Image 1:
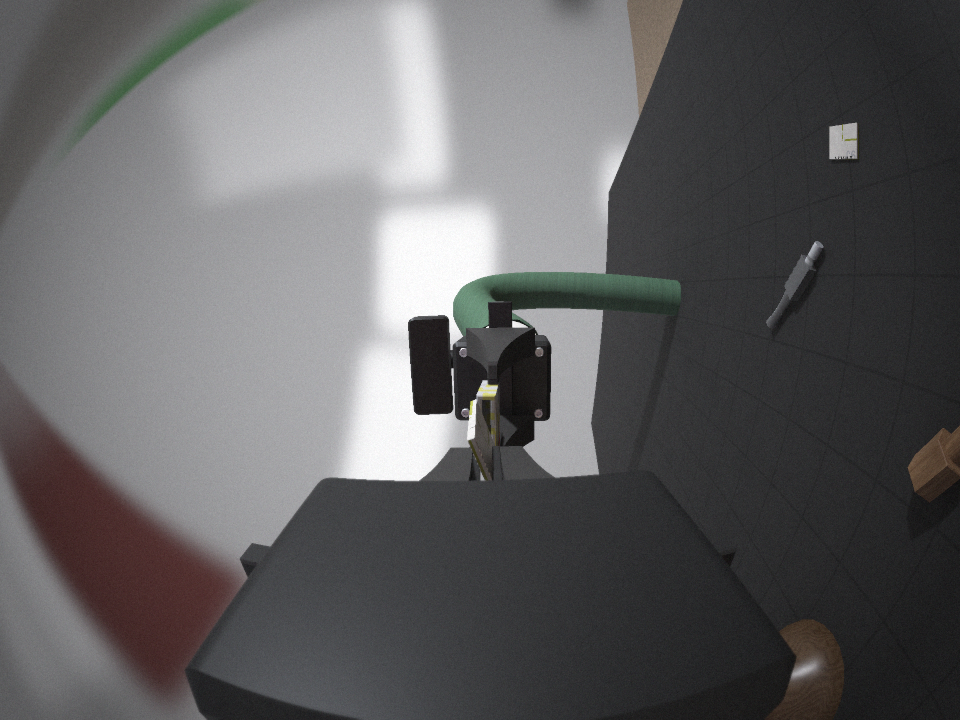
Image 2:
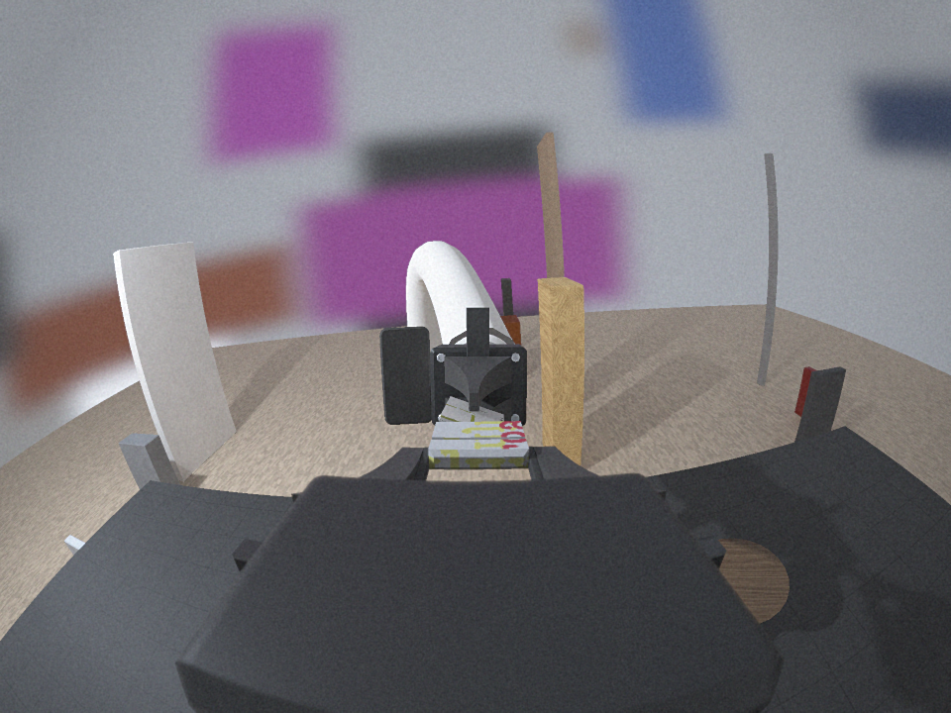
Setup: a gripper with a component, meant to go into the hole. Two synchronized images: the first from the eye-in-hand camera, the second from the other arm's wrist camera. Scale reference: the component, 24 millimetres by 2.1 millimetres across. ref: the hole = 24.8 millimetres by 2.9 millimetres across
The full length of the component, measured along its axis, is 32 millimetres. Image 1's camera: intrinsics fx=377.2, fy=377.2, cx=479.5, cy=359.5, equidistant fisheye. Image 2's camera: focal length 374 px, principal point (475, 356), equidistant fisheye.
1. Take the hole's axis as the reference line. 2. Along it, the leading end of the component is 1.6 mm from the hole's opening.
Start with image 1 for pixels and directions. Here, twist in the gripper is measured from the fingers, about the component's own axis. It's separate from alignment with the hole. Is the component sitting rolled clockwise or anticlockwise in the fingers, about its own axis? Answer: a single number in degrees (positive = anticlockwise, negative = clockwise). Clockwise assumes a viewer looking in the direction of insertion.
19

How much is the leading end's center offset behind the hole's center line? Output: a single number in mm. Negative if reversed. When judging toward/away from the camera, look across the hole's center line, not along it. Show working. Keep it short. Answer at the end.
Image 1: leading end at (486, 431), hole at (486, 434)
Image 2: leading end at (472, 428), hole at (478, 430)
Let g be the gap along the axis, d the offset away from image 1's camera, and s the offset to the right in image 1
s ≈ -0.5 mm
In image 1 it looks -1.1 mm out along the axis: 0.38 g + 0.93 d = -1.1
In image 2 it looks -1.9 mm across the axis (right is positive): 0.97 d + 0.25 s = -1.9
Solving: g = 1.6 mm, d = -1.8 mm
Answer: -1.8

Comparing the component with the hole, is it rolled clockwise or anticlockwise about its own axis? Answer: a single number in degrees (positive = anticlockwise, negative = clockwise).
19
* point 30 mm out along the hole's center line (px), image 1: (476, 473)
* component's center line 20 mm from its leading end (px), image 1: (486, 457)
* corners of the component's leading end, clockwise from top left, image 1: (470, 401), (476, 399), (500, 459), (495, 460)
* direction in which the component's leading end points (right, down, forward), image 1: [0.01, -0.20, 0.98]
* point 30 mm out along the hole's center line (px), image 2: (478, 402)
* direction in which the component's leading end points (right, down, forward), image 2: [-0.04, 0.09, -1.00]
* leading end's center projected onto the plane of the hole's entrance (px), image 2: (472, 430)
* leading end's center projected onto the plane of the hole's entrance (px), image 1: (486, 429)
